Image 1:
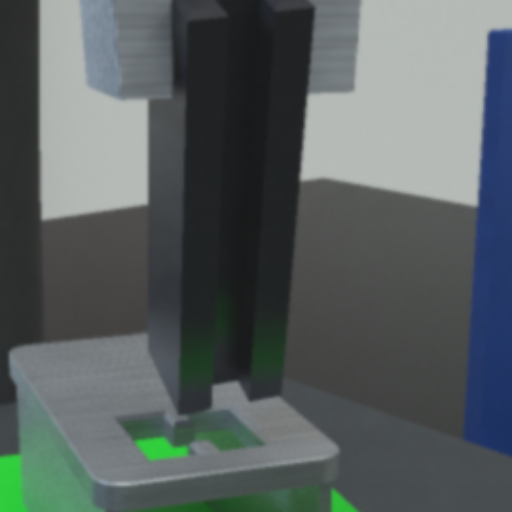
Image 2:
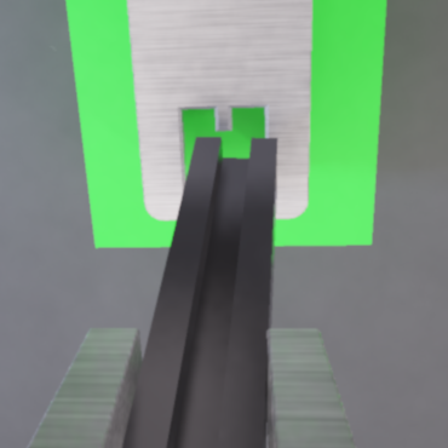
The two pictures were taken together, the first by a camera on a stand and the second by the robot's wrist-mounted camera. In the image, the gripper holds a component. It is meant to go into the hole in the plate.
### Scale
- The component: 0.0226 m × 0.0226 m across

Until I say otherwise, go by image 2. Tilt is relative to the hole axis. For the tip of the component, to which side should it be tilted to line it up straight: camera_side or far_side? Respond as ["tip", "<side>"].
["tip", "far_side"]
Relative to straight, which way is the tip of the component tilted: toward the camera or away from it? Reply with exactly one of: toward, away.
toward
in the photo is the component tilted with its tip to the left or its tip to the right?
right
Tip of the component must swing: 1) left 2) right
1
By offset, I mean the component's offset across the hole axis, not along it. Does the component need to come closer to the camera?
Yes.
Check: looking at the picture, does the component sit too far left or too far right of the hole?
Too far right
